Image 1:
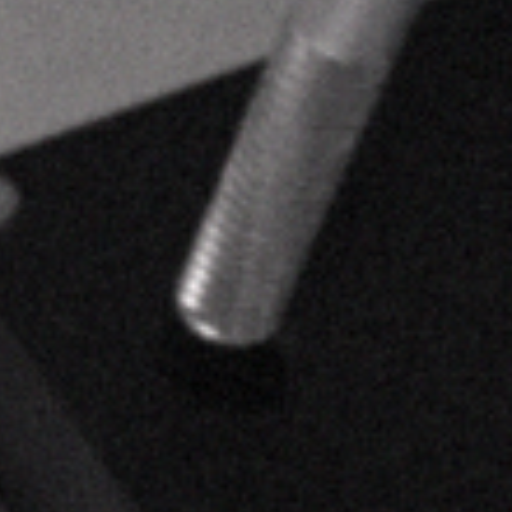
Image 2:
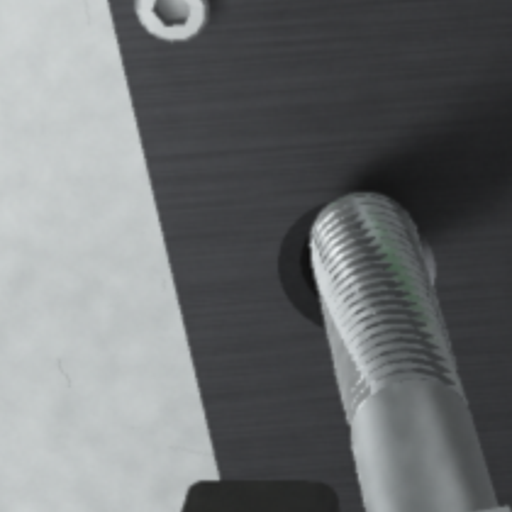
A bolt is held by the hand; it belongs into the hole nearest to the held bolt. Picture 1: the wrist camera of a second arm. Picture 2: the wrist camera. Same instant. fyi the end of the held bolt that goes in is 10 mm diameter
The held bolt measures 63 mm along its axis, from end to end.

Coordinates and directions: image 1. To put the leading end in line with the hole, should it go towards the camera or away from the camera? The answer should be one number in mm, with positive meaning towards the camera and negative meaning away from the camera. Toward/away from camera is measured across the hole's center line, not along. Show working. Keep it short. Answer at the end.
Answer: Image 1: leading end at (226, 307), hole at (234, 364)
Image 2: leading end at (363, 238), hole at (356, 269)
Let g be the gap along the axis, d the offset away from image 1's camera, and s the offset to the right in image 1
s ≈ -2.2 mm
In image 1 it looks 4.8 mm out along the axis: 0.67 g + 0.74 d = 4.8
In image 2 it looks -2.8 mm out along the axis: 0.49 g - 0.74 d + 0.47 s = -2.8
Solving: g = 2.6 mm, d = 4.1 mm
Answer: 4.1
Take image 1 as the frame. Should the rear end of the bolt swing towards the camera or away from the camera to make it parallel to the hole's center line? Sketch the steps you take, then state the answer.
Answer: Leading end at (226, 307)
30 mm back along its center line: (334, 52)
If it were straight, that would be at (293, 65)
The difference has a component of 24.8 px away from the camera
At about 8.5 px/mm, that's 24.8 / 8.5 = 2.9 mm
Its rear end leans asin(2.9 / 30) = 6° that way, so its leading end points towards the camera
Answer: Towards
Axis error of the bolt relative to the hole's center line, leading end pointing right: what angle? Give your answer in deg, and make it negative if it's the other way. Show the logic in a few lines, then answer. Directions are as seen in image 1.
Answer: Leading end at (226, 307)
30 mm back along its center line: (334, 52)
If it were straight, that would be at (293, 65)
The difference has a component of 36.2 px right
At about 11.87 px/mm, that's 36.2 / 11.87 = 3.0 mm
Its rear end leans asin(3.0 / 30) = 6° that way, so its leading end points left
Answer: -6
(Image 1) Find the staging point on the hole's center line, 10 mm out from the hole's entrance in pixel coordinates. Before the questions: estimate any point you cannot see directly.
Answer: (255, 290)
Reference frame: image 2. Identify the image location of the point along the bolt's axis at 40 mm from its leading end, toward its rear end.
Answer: (424, 480)
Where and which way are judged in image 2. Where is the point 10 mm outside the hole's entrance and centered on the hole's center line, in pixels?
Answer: (354, 323)
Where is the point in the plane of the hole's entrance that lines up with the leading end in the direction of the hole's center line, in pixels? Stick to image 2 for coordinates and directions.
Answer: (363, 225)
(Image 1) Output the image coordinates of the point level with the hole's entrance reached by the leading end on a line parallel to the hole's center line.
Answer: (220, 326)
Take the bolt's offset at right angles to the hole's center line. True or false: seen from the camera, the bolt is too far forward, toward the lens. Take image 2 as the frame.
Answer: True
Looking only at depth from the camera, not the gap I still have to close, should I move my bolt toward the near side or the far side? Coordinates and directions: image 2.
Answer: Toward the far side.
